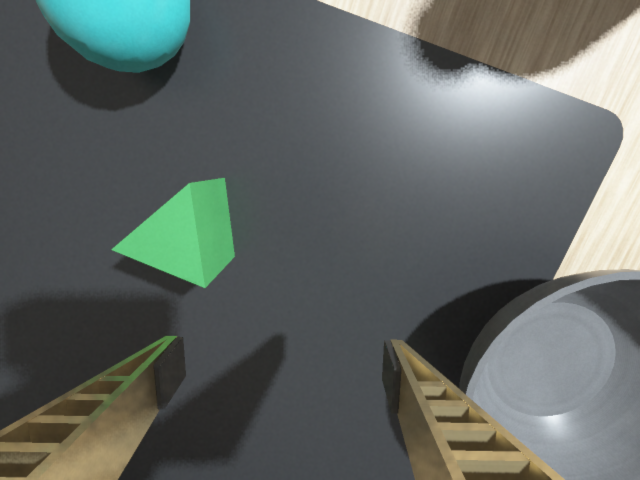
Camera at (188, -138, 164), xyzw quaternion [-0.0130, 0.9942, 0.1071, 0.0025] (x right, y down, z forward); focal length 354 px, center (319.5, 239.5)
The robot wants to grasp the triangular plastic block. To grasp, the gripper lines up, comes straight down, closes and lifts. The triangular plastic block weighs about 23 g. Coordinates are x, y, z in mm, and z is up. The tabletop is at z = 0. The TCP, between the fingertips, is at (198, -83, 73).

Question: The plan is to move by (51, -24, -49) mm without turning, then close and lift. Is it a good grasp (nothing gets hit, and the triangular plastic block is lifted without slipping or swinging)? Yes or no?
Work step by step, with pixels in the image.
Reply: Open fingertips: (103, 233) and (241, 235)
Their height above the table: 24 mm
Way in: clear.
The fingers overlap it by 20 mm from their tips.
Width at the pads: 30 mm
Once gripped, the pads press on it head-on.
Weight: about 23 g
Center of mass: (191, 229), 6 mm horizontally from the middle of where it's gripped
The pads can hold that.
Answer: Yes
